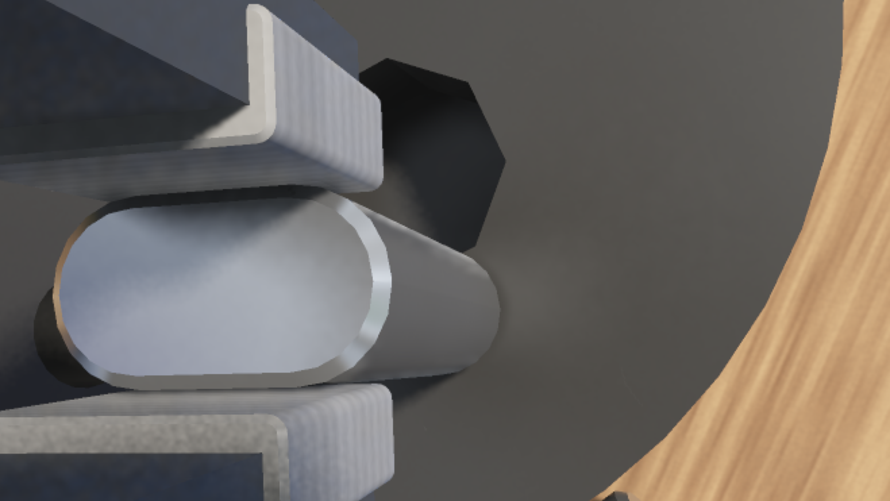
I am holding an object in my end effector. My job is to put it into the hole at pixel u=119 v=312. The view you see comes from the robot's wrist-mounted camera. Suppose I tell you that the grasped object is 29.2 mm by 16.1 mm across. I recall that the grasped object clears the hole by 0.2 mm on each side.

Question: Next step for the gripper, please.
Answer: Tilt the object's back end 2.4° farther from the camera, pivoting on its tip. Roll it 22.7° counterclockwise, as seen from its back end. Shift the object 40.2 mm farther from the camera. Then guide it straight in.
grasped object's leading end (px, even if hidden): [387, 314]
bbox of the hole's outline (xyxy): [33, 235, 209, 387]
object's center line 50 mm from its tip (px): [271, 297]
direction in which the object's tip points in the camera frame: [0.33, 0.03, 0.94]
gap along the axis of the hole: 2.3 mm
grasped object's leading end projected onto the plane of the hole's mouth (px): [392, 314]
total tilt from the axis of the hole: 3.1°
